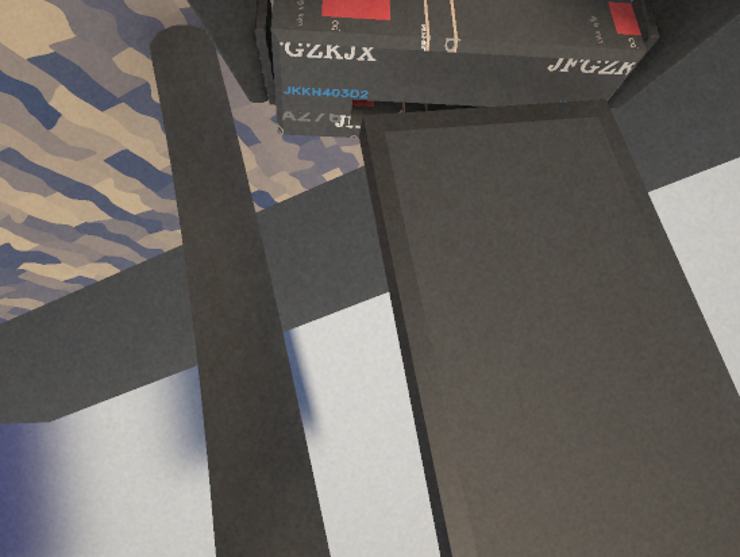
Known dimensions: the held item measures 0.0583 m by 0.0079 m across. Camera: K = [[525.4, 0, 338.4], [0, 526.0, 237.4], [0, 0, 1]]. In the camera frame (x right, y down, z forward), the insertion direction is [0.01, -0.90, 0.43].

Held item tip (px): x=482, y=117
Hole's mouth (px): x=465, y=118
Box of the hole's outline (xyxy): [349, 100, 585, 135]
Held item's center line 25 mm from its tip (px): x=512, y=211
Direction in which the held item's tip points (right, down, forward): [-0.14, -0.90, 0.42]
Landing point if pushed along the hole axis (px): x=478, y=86

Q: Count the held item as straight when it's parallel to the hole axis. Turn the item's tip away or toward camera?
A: away

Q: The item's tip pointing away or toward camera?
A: toward

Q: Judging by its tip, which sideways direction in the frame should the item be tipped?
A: Right

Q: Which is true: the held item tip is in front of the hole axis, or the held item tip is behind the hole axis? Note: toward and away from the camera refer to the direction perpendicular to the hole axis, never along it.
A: In front

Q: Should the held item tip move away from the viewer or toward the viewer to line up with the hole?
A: Away
